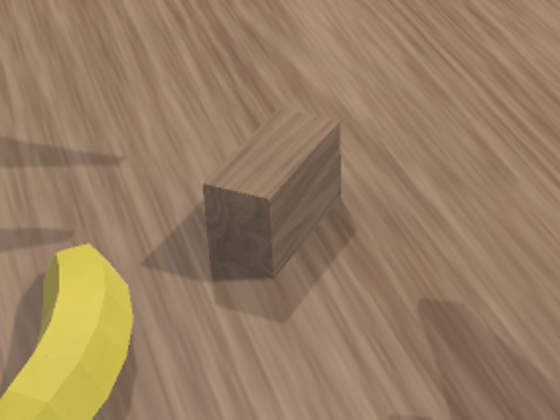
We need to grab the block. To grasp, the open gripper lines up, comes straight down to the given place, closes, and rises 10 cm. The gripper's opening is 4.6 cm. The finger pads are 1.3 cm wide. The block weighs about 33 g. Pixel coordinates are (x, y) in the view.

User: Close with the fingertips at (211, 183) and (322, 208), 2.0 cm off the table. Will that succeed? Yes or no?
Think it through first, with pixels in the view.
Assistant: Way in: clear.
The fingers overlap it by 1.4 cm from their tips.
Width at the pads: 2.6 cm
Once gripped, the pads press on it head-on.
Weight: about 33 g
Center of mass: (276, 190), 0.9 cm horizontally from the middle of where it's gripped
The pads can hold that.
Answer: Yes
